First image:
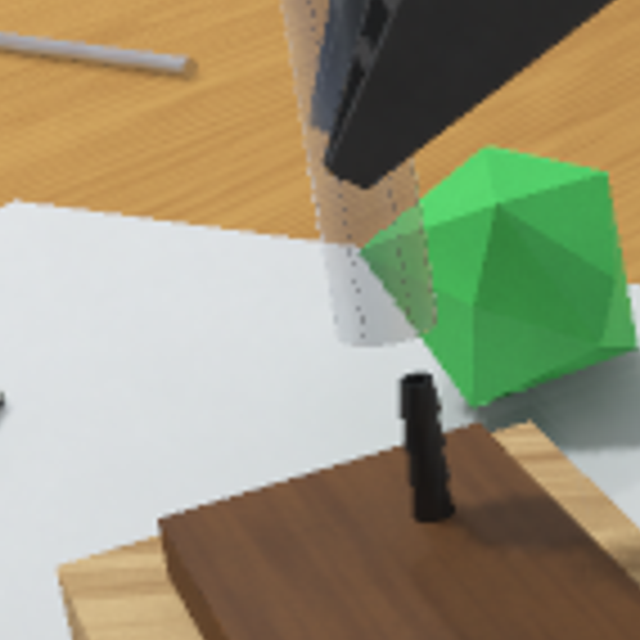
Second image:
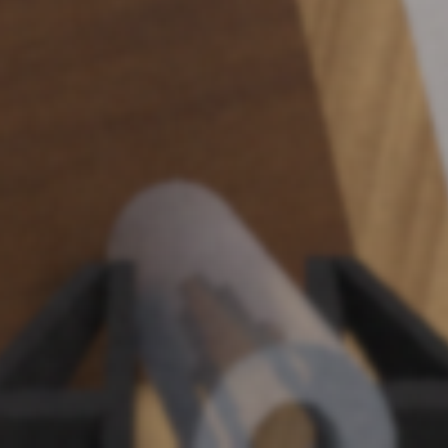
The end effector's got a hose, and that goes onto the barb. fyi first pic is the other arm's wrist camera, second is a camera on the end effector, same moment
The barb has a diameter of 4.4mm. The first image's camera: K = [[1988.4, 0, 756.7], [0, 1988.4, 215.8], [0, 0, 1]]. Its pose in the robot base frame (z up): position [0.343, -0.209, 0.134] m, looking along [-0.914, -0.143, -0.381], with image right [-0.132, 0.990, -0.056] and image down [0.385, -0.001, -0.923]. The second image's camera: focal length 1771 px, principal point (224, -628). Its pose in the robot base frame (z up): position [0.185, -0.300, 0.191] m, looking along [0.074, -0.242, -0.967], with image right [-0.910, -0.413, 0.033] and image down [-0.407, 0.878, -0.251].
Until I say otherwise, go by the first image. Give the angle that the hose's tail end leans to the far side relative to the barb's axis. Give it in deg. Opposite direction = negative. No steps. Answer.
7

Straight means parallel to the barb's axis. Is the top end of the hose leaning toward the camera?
No

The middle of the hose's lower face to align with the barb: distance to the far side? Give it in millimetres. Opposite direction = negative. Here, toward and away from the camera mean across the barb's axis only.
-1

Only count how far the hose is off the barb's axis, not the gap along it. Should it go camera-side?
Yes.

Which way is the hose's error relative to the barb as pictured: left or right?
Left

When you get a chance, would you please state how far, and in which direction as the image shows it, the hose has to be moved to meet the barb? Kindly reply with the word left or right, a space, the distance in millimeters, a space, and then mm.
right 2 mm
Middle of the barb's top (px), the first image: (415, 379)
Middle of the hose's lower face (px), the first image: (387, 330)
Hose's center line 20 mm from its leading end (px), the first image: (356, 135)
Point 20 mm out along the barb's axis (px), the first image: (390, 194)
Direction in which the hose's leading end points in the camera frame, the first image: [0.10, 0.96, 0.27]
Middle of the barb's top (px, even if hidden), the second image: (153, 268)
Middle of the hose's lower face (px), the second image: (174, 256)
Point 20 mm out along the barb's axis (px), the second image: (151, 342)
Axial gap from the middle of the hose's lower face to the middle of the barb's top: 5 mm
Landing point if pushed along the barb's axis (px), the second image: (174, 240)
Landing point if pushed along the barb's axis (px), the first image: (394, 376)

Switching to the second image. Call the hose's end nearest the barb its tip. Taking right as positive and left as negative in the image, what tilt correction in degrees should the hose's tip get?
7°

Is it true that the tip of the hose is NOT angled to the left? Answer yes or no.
no

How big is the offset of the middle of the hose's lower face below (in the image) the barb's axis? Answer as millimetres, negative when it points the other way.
-2

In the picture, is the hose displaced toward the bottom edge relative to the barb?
No

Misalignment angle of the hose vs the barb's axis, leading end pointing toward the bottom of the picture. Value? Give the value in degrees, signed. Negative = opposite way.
0
